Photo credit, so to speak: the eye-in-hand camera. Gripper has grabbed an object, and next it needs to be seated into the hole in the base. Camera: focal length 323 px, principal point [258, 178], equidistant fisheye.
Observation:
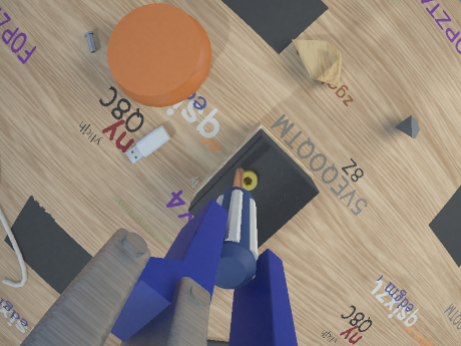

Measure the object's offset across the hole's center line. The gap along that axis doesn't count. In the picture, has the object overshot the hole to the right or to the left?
It has overshot to the left.
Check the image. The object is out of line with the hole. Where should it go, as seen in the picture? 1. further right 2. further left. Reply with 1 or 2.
1
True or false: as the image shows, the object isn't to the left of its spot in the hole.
False
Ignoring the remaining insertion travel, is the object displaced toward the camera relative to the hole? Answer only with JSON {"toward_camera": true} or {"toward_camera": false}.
{"toward_camera": true}
